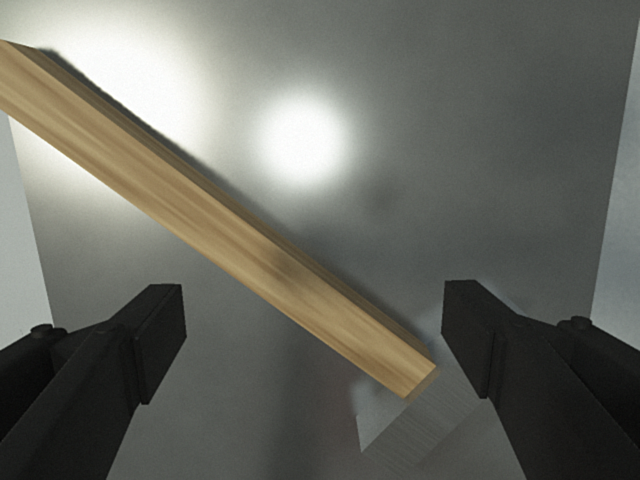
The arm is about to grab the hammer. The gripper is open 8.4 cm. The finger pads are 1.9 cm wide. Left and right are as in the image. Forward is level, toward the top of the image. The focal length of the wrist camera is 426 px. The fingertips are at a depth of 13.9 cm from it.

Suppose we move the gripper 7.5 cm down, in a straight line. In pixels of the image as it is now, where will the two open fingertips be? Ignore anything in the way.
(228, 245) and (398, 243)

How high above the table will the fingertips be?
1.3 cm

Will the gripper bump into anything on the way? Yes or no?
Yes
